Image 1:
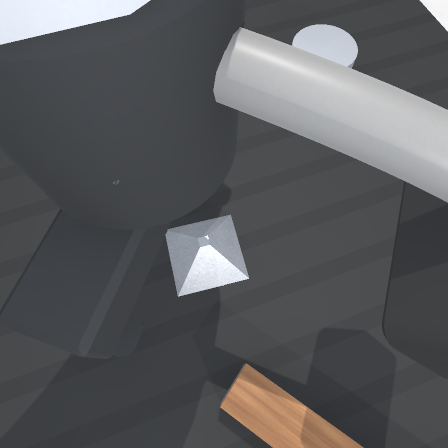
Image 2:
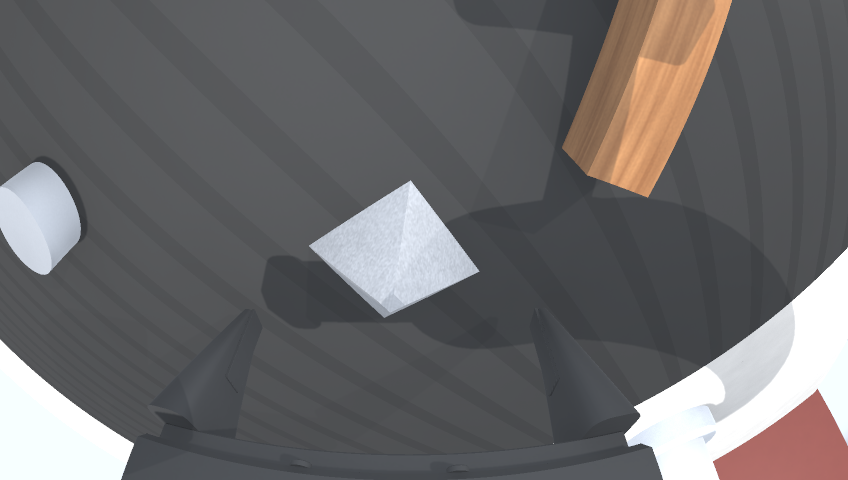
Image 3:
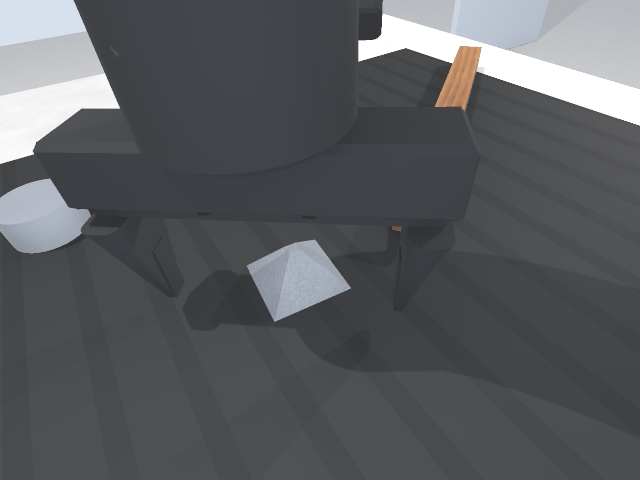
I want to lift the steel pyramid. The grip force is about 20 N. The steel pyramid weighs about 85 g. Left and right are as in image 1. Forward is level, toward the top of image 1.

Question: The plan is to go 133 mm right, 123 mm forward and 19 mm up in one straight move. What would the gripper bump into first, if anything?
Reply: The steel pyramid
